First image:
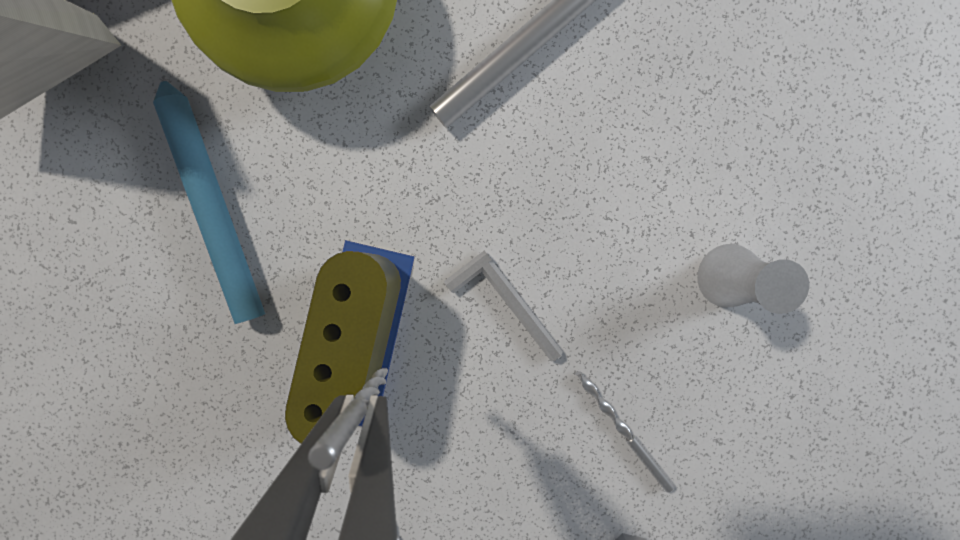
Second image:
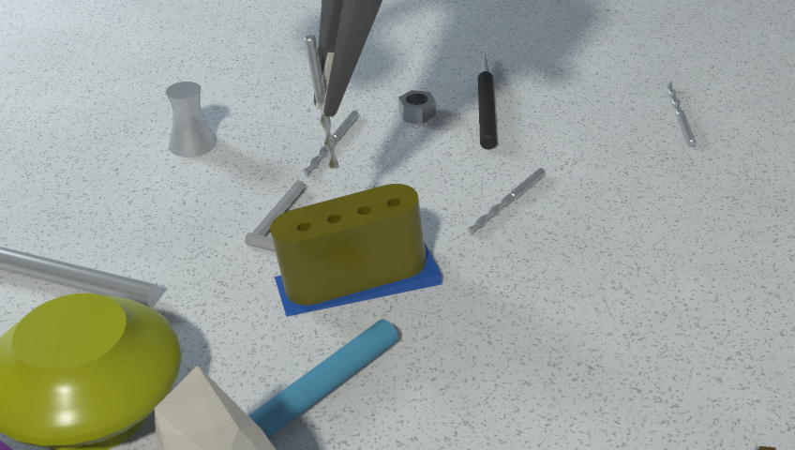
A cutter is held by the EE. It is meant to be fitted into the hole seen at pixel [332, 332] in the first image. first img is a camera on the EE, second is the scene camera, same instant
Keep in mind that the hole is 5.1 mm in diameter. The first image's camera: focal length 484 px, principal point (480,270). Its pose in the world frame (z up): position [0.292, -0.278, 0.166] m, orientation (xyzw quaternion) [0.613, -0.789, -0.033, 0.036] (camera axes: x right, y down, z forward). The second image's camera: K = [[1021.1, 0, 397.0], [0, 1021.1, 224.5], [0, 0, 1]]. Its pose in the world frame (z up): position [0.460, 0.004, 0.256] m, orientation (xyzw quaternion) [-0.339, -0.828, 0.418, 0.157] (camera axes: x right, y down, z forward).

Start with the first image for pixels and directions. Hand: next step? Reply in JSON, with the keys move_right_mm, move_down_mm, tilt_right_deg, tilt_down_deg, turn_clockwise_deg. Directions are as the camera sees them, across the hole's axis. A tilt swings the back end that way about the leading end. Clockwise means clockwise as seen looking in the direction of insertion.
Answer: {"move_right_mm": -15.5, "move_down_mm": -9.5, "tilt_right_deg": 0, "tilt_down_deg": 0, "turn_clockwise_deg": 0}
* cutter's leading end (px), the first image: (382,374)
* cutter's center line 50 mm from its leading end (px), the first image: (329,446)
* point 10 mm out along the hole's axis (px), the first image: (321,338)
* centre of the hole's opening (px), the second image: (334,218)
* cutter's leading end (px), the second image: (333,167)
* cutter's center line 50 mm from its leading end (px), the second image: (311,49)
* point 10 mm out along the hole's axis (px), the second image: (329,197)
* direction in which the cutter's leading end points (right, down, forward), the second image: [0.11, 0.78, 0.62]
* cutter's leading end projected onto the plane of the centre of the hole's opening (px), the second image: (338,188)
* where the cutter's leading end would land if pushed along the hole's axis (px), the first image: (388,366)
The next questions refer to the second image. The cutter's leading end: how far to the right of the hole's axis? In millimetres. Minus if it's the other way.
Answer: 3.5
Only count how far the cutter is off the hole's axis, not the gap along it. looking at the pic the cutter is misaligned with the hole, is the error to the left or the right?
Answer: to the right
